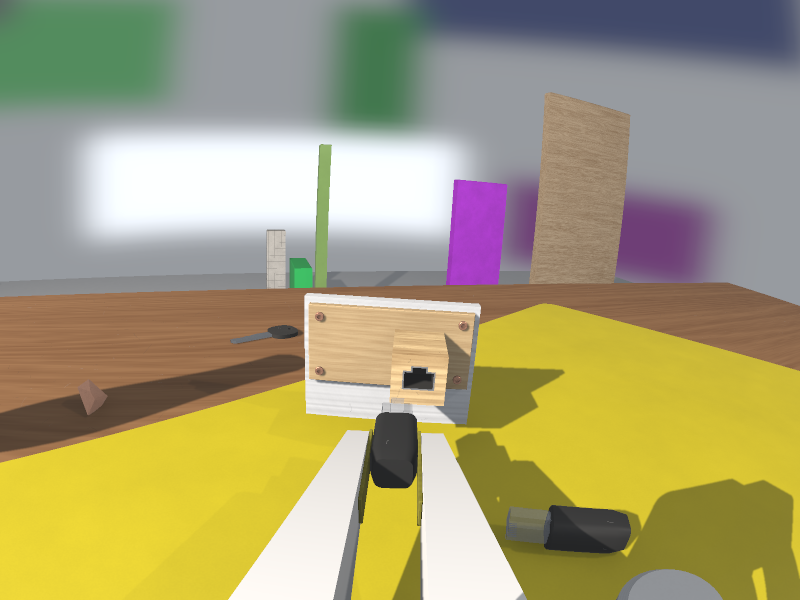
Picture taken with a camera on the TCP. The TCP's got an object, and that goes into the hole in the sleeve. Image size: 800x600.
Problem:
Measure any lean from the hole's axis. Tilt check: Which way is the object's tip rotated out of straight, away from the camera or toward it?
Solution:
The tip is rotated 3° away from the camera.
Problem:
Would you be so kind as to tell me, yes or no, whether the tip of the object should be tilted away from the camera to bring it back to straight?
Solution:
No
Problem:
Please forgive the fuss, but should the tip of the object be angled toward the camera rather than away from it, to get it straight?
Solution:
Yes
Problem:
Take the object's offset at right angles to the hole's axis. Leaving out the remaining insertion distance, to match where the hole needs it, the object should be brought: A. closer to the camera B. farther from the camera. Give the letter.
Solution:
A
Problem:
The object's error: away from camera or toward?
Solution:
Away from the camera.
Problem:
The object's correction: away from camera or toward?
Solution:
Toward the camera.
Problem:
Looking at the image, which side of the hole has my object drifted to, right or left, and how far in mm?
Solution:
Left, 8.2 mm
